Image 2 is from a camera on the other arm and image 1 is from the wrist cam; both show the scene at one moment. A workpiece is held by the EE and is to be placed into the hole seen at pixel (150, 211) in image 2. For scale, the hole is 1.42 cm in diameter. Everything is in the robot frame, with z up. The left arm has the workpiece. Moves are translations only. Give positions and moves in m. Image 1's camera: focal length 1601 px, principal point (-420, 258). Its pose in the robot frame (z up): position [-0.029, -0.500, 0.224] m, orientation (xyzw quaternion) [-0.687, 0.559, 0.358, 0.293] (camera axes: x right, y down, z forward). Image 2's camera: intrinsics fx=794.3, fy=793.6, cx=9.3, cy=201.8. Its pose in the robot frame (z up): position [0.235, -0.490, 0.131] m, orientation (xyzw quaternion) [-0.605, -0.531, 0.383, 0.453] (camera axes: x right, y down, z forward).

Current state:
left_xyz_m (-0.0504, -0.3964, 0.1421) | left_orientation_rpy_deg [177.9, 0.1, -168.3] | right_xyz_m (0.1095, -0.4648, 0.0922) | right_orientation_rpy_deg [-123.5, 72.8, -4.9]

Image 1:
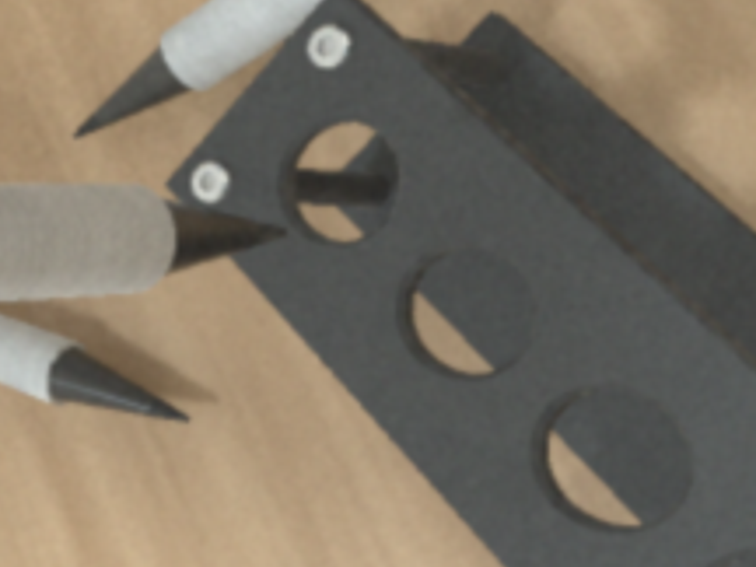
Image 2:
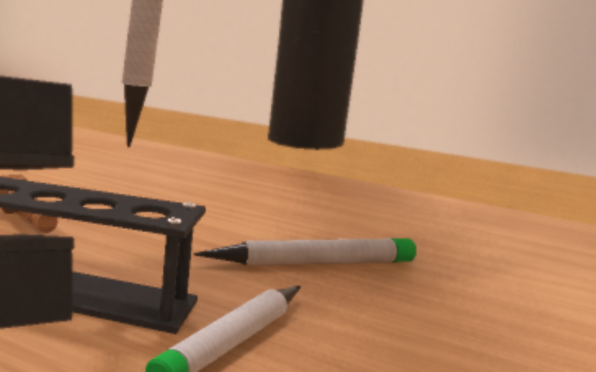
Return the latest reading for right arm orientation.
[-123.5, 72.8, -4.9]
